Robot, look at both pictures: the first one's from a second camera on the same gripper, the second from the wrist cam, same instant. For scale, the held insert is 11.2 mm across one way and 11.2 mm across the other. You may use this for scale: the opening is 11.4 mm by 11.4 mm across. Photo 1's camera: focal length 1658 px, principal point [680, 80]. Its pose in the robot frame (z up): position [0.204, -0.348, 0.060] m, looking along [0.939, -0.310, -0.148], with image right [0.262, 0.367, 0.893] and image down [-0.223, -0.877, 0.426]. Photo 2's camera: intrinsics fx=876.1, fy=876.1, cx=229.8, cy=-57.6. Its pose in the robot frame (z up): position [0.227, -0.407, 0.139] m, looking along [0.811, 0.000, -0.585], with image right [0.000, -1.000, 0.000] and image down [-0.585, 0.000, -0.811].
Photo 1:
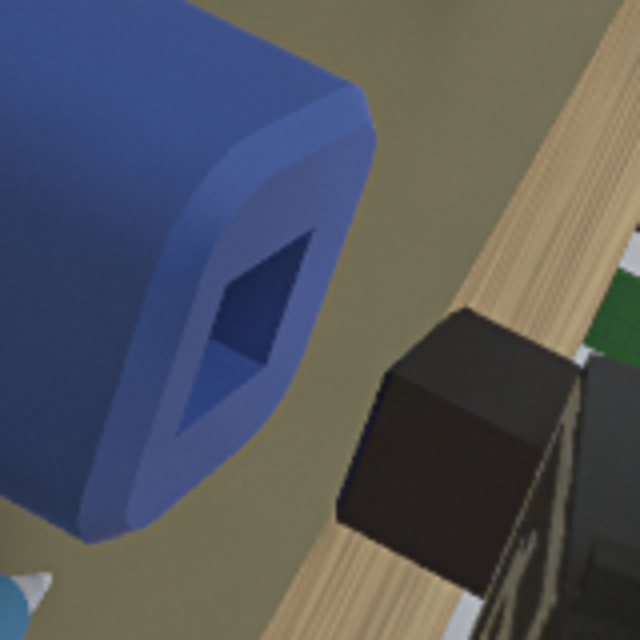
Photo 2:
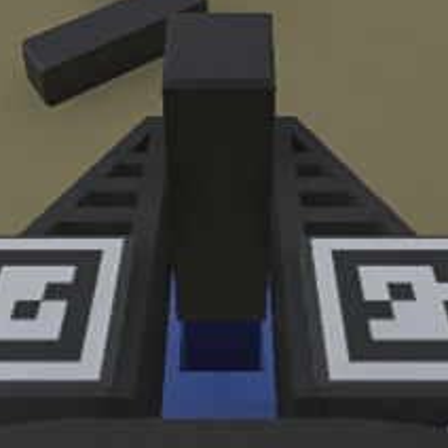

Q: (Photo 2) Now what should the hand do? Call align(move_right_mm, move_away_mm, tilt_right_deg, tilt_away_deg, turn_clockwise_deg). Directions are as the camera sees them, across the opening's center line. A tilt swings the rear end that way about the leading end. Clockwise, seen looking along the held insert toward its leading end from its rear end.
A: align(0.0, 0.0, 0, 0, 0)
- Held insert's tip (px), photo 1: [393, 405]
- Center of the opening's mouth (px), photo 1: [247, 328]
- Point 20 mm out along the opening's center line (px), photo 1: [519, 471]
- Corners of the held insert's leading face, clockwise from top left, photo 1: [384, 371], [449, 313], [402, 435], [335, 502]
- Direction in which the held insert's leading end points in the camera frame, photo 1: [-0.89, -0.43, 0.15]
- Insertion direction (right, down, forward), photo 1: [-0.89, -0.43, 0.15]
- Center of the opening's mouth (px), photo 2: [222, 330]
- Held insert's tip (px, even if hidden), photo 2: [221, 284]
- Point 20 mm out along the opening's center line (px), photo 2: [221, 241]
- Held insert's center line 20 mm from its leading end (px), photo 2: [220, 184]
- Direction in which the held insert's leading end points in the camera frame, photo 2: [0.00, 0.81, 0.59]
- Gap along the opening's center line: 11 mm
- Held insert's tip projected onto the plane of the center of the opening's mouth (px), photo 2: [222, 330]
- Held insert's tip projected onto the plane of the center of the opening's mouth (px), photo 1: [247, 328]
